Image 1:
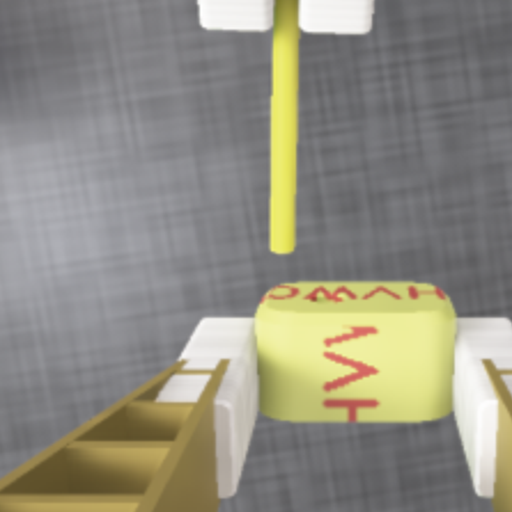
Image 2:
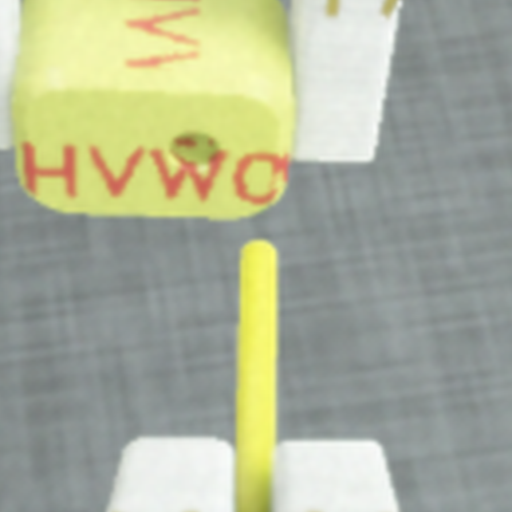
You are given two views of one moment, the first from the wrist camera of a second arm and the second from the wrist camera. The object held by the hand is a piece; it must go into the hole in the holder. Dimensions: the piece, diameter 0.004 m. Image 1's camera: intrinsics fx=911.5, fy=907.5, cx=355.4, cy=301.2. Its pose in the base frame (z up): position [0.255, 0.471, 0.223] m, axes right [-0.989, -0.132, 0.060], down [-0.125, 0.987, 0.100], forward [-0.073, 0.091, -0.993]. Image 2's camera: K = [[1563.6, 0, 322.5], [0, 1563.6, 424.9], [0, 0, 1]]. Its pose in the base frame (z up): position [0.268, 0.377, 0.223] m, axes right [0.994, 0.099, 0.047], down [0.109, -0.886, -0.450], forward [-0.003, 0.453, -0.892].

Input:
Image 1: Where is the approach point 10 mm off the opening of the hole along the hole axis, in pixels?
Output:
(326, 237)
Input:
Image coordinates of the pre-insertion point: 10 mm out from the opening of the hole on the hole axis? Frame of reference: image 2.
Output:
(194, 215)
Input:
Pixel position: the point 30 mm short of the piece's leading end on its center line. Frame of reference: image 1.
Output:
(285, 72)
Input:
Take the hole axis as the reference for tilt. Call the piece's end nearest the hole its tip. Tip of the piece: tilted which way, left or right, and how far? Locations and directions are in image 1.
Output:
2° to the left
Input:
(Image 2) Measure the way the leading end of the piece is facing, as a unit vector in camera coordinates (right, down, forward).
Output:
[-0.02, -0.72, 0.70]
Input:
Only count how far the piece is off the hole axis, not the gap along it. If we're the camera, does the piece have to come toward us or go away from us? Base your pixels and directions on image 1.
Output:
toward us
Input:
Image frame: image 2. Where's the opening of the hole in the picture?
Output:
(194, 151)
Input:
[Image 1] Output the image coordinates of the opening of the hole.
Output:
(327, 298)
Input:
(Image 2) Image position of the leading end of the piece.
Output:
(258, 254)
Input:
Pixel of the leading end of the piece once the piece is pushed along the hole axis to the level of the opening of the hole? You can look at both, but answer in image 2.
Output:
(257, 216)
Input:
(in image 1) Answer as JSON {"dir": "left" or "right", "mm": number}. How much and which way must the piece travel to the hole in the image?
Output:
{"dir": "right", "mm": 7.3}
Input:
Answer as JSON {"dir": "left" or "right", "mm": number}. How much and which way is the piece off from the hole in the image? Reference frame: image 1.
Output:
{"dir": "left", "mm": 7.3}
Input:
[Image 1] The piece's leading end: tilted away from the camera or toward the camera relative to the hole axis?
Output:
away
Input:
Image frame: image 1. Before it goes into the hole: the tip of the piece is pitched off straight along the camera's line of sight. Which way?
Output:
Away from the lens
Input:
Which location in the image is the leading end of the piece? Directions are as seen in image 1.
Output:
(282, 248)
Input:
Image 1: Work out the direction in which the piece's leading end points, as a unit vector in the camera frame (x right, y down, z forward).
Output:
[-0.05, 0.92, 0.39]
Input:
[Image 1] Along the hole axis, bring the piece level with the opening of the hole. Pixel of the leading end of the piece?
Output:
(283, 283)
